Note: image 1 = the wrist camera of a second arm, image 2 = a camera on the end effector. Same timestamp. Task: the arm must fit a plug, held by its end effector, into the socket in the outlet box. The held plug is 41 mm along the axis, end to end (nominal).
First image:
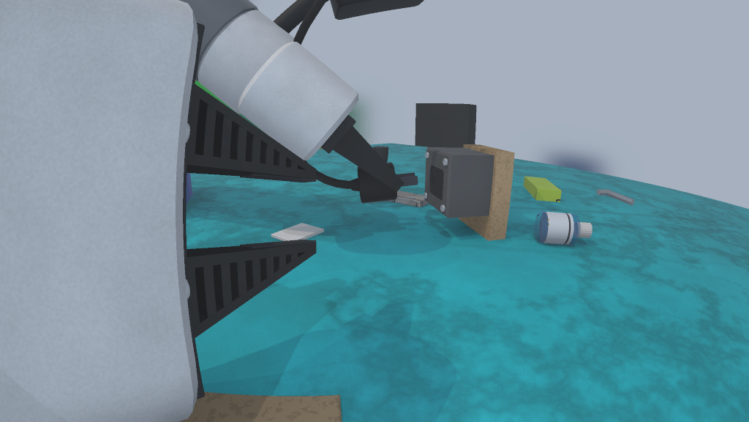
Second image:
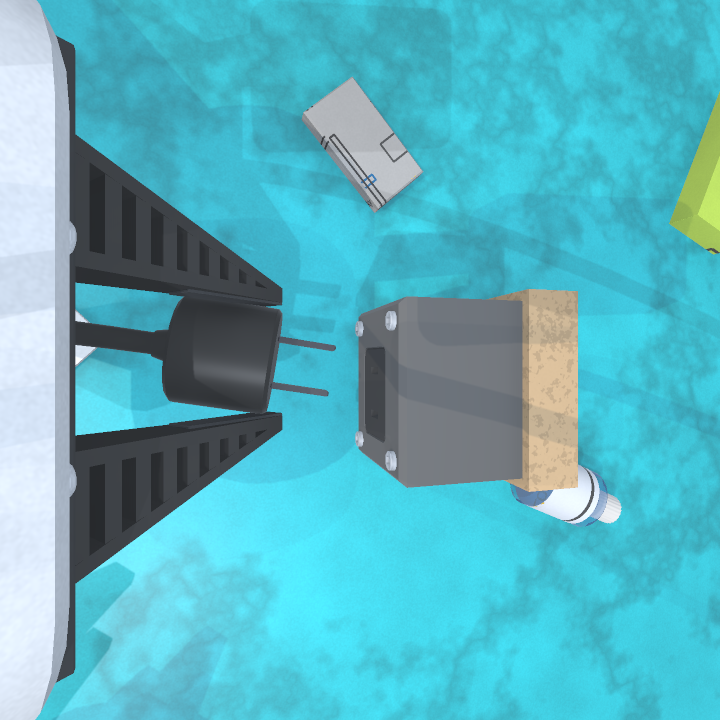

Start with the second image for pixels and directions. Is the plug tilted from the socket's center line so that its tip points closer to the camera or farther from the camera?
closer
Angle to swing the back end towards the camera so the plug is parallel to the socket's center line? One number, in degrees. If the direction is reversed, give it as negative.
+5.9
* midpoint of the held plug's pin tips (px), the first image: (416, 178)
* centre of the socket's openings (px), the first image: (436, 182)
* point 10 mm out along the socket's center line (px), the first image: (423, 182)
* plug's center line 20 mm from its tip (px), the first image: (388, 181)
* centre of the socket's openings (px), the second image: (374, 392)
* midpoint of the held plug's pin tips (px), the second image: (331, 370)
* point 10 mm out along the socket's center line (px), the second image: (340, 393)
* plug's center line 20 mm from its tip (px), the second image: (259, 359)
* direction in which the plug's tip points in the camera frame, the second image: [0.98, 0.16, 0.15]
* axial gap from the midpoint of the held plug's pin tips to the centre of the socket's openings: 13.1 mm
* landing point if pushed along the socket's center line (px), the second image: (376, 370)
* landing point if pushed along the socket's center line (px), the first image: (433, 178)
